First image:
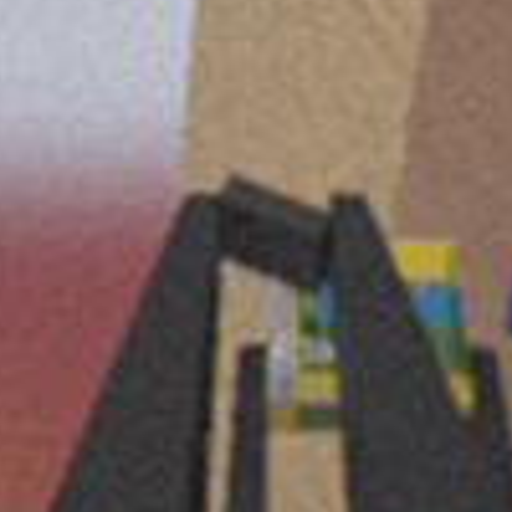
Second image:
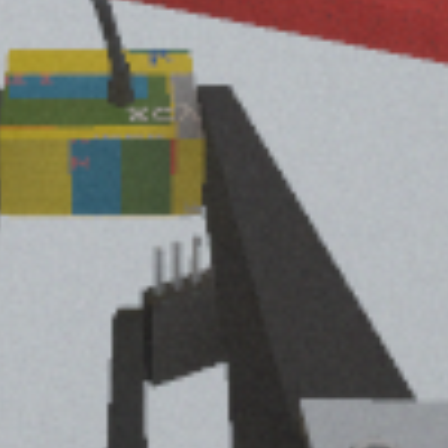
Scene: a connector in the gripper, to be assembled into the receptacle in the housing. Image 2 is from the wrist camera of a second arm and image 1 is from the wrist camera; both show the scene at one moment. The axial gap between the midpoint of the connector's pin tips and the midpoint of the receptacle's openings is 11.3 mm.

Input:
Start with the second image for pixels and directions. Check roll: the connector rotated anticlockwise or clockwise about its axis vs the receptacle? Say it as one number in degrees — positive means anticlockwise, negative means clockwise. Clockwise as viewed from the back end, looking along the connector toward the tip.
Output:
-24

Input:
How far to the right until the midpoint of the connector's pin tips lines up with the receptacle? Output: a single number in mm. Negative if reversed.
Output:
-10.8

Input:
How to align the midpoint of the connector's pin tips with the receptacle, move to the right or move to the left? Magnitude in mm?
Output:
10.8 mm left

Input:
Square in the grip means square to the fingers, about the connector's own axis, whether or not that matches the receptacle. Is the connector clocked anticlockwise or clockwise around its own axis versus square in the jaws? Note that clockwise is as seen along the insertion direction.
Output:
Clockwise

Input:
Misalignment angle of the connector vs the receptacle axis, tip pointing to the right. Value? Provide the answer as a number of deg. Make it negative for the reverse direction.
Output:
0
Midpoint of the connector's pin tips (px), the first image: (275, 293)
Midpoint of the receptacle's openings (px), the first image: (345, 326)
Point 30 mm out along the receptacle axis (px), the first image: (354, 235)
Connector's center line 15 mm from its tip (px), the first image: (274, 247)
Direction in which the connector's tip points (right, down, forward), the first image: [0.04, 0.61, 0.79]
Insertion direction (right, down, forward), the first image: [0.04, 0.61, 0.79]
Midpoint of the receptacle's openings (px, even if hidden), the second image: (120, 184)
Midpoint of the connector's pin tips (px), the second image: (187, 239)
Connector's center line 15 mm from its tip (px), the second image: (185, 311)
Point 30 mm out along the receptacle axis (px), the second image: (121, 329)
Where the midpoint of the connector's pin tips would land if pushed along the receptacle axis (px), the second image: (188, 183)
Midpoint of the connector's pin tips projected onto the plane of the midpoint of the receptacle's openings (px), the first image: (275, 325)
